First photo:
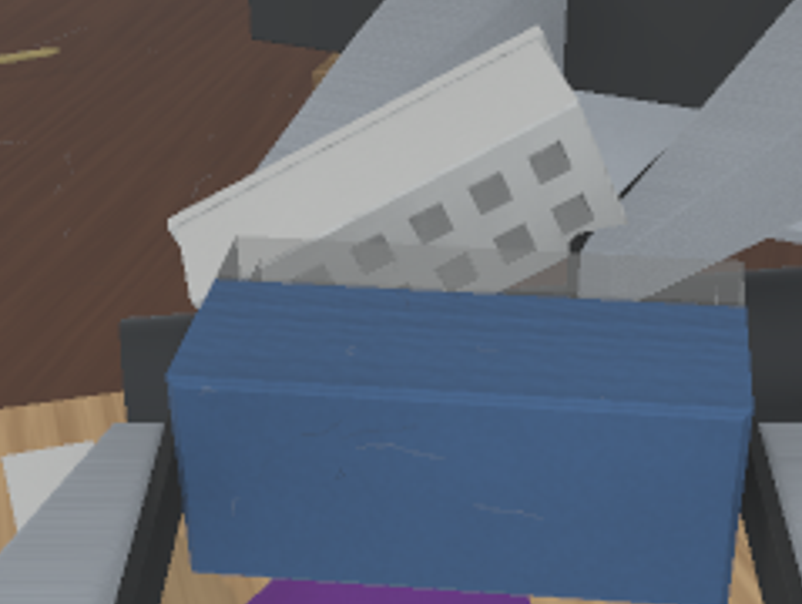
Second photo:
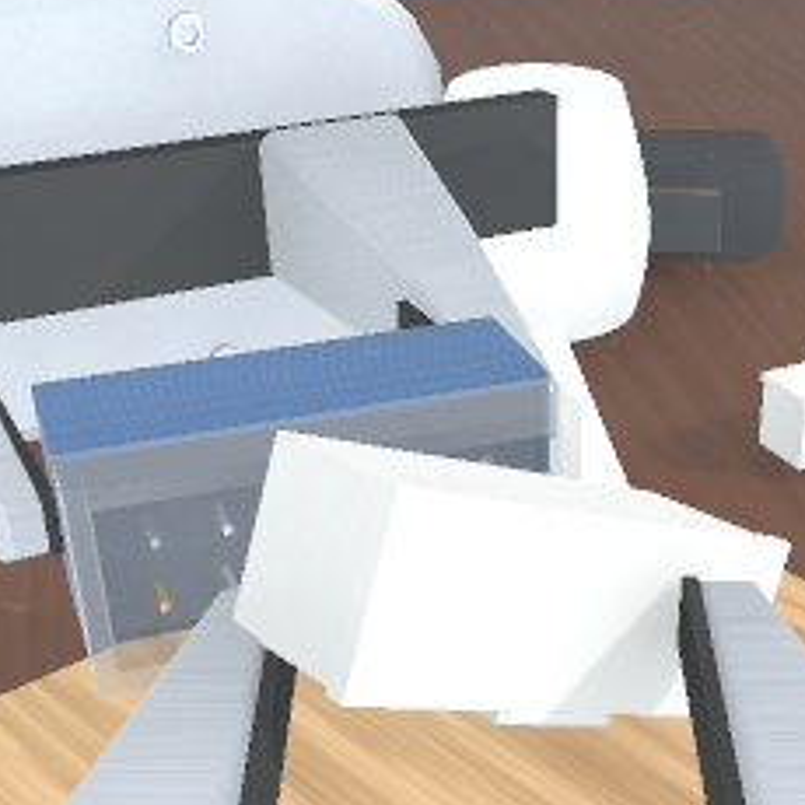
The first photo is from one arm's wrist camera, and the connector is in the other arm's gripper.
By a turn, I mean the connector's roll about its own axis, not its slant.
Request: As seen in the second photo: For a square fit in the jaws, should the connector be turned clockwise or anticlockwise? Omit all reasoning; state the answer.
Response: Anticlockwise
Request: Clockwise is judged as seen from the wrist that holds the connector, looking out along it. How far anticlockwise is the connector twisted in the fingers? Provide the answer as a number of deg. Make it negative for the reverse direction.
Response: -21
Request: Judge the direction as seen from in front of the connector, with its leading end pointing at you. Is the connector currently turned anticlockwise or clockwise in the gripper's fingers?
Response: Anticlockwise
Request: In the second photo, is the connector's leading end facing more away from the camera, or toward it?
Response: Away
